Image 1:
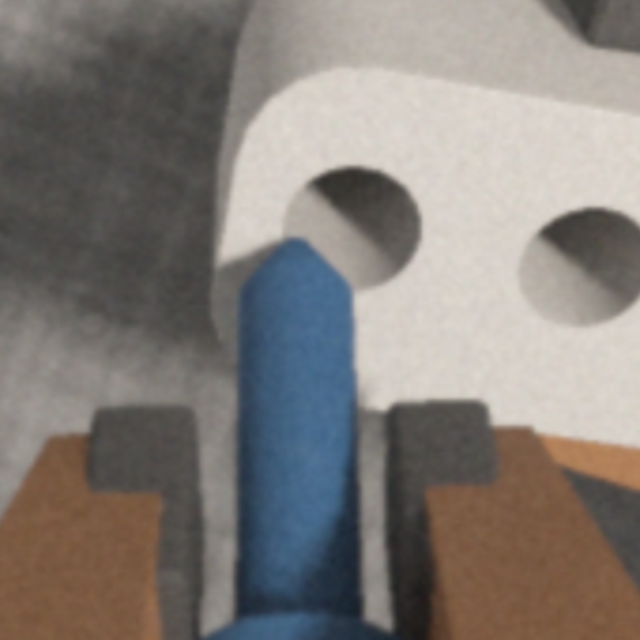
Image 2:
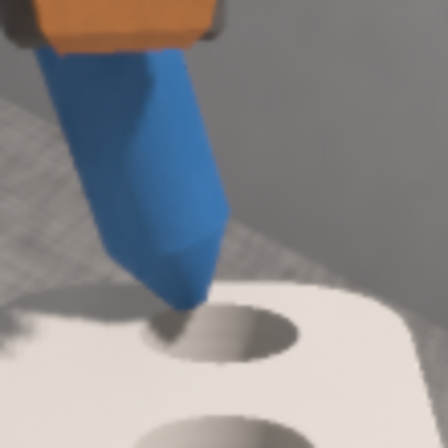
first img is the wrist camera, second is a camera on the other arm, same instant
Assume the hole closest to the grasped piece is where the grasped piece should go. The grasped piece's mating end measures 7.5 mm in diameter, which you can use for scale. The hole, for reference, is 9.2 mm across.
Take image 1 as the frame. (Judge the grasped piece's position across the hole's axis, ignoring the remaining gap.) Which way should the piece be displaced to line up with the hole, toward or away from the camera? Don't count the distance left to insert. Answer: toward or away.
toward
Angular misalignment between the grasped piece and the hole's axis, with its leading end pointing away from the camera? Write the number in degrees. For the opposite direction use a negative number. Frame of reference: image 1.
-17.3
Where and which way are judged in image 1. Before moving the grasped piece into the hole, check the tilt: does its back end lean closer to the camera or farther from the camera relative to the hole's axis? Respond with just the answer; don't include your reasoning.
farther
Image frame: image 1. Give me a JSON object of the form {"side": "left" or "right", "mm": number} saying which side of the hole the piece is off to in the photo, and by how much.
{"side": "left", "mm": 4}
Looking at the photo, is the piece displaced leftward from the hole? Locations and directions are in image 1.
Yes
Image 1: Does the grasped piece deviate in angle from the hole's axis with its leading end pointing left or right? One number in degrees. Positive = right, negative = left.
1.5
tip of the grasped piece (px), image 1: (295, 247)
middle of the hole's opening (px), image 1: (352, 230)
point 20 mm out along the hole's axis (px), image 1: (367, 409)
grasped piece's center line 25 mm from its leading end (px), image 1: (298, 573)
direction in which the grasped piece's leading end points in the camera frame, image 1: [-0.02, -0.87, 0.49]
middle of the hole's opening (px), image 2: (219, 332)
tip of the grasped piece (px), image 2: (190, 302)
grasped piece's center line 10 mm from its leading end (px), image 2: (135, 134)
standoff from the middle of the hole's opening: 0 mm
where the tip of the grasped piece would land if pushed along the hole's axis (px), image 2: (190, 310)
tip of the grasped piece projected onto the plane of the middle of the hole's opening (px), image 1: (295, 244)
